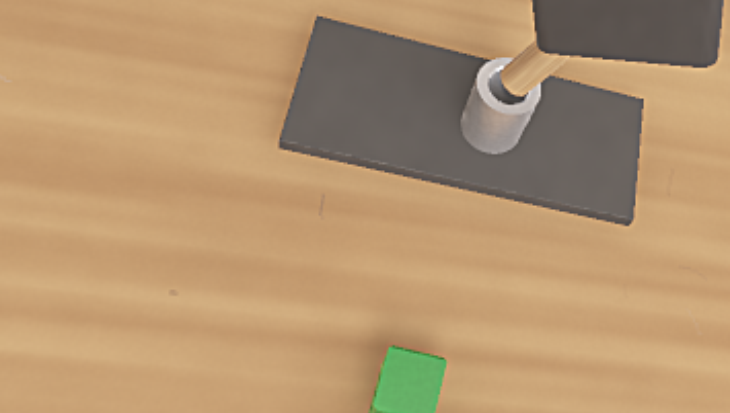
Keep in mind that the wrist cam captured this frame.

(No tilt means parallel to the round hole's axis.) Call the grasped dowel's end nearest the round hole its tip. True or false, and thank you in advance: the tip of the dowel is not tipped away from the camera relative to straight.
True
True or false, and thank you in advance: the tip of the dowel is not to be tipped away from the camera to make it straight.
False
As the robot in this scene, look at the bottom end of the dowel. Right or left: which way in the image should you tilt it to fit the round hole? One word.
right
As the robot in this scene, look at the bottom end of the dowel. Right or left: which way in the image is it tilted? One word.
left
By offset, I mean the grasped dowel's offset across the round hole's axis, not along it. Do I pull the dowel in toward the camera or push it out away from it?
Push it out away from the camera, 3 mm.
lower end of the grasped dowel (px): x=514, y=80
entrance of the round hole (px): x=509, y=85
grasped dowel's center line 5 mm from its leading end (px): x=536, y=62
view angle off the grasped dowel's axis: 48.3°
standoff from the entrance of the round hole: 6 mm
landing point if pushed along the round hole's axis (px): x=505, y=101
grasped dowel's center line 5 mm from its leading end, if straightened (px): x=523, y=61
